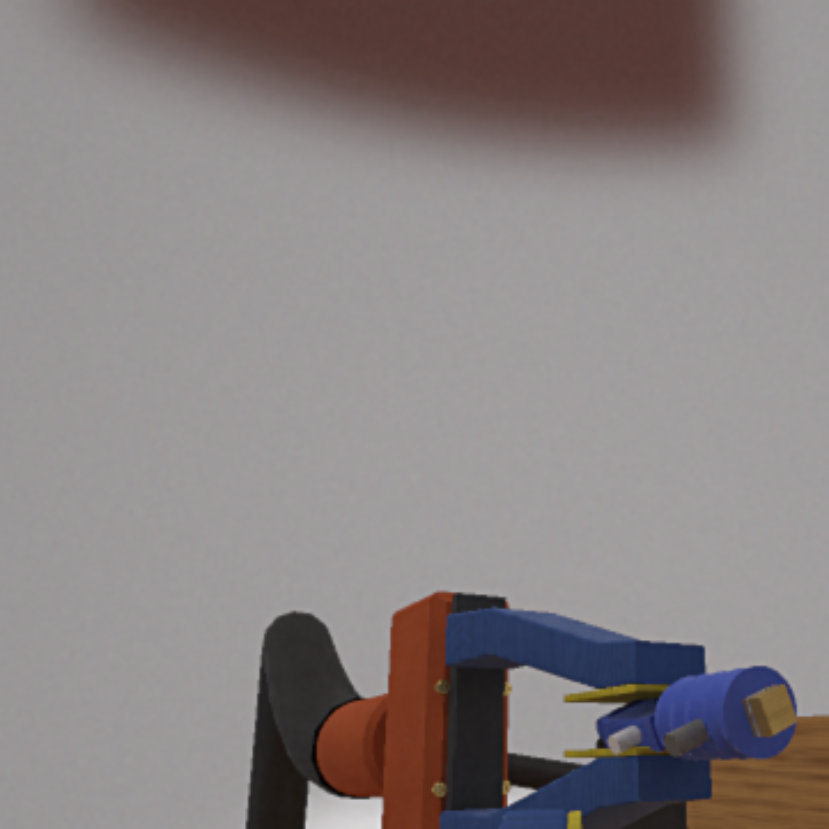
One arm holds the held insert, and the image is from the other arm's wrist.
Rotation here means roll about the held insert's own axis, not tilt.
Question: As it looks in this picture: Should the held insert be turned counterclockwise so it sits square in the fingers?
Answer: no
